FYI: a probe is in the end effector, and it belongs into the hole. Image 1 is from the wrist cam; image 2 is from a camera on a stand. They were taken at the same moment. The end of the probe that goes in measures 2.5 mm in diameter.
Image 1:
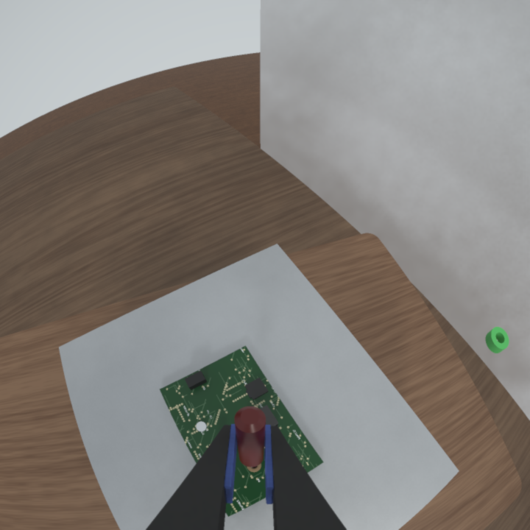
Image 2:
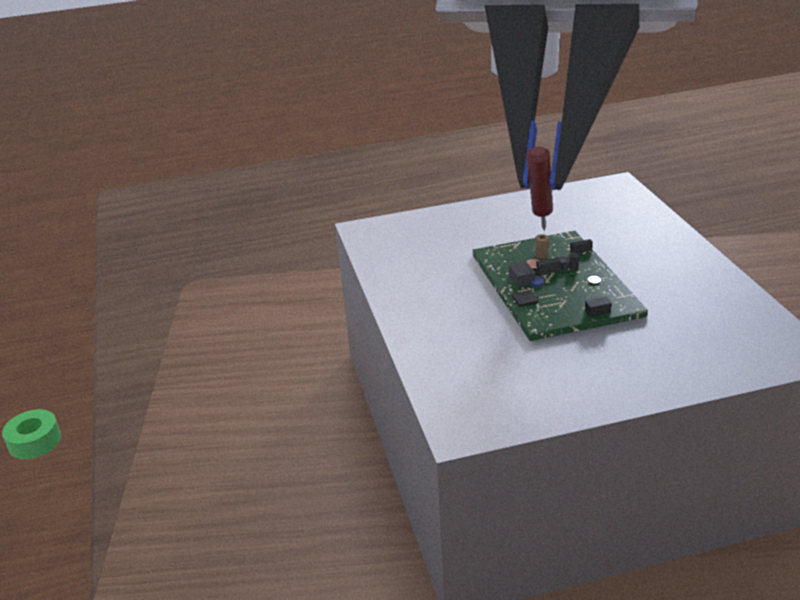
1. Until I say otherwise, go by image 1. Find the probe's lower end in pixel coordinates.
(251, 467)
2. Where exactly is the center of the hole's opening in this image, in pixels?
(253, 465)
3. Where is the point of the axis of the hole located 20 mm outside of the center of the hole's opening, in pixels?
(252, 465)
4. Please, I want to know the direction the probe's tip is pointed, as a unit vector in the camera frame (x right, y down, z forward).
[-0.04, 0.83, 0.55]
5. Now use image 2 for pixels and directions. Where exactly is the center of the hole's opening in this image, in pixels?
(542, 236)
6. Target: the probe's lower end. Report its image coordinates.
(544, 231)
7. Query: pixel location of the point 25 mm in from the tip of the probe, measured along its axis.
(541, 193)
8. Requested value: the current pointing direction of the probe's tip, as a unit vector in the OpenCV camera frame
[0.18, 0.61, 0.77]
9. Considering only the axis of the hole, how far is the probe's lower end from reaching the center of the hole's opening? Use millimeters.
2.7 mm
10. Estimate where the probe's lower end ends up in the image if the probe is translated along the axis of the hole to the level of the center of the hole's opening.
(544, 236)
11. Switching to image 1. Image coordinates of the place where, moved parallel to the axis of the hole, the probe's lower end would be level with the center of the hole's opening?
(251, 467)
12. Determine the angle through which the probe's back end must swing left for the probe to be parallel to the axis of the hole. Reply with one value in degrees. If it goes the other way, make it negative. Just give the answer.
1.3
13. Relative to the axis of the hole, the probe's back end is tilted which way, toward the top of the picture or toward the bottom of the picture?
Up
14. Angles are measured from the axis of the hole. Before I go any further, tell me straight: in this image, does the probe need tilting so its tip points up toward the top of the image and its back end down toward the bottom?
Yes
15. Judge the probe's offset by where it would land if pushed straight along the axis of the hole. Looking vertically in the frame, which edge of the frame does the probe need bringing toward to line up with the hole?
The top edge
